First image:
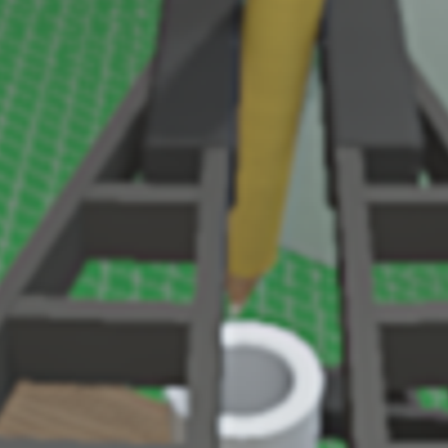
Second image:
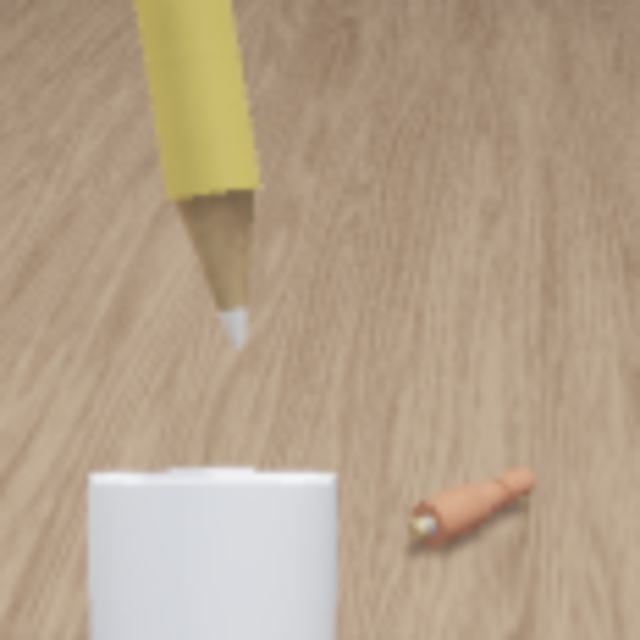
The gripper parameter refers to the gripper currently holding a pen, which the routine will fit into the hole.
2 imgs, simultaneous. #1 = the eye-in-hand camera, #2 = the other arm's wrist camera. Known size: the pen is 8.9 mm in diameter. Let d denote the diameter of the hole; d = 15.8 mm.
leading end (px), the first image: (235, 313)
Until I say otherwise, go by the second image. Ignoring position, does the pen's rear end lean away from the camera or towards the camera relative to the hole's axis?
towards
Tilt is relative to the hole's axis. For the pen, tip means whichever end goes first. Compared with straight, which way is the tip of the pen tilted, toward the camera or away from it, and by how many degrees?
Away from the camera, 4.4°
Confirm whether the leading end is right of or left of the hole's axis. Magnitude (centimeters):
0.2 cm right
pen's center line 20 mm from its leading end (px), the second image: (205, 138)
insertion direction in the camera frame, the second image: [0.00, 1.00, 0.06]
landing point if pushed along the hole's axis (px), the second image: (238, 477)
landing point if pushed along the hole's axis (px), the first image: (236, 366)
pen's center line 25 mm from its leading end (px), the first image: (252, 205)
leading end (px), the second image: (239, 348)
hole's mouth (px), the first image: (243, 378)
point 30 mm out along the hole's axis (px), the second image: (212, 158)
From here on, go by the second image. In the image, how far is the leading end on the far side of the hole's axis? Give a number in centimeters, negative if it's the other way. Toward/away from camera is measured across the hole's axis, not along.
0.1
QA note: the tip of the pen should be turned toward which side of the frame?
Left
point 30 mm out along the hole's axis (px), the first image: (243, 235)
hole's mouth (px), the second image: (212, 477)
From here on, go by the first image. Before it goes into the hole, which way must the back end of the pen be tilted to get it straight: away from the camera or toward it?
The back end must be tilted 8.5° away from the camera.
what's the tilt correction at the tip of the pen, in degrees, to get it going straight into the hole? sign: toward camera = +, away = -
+8.5°
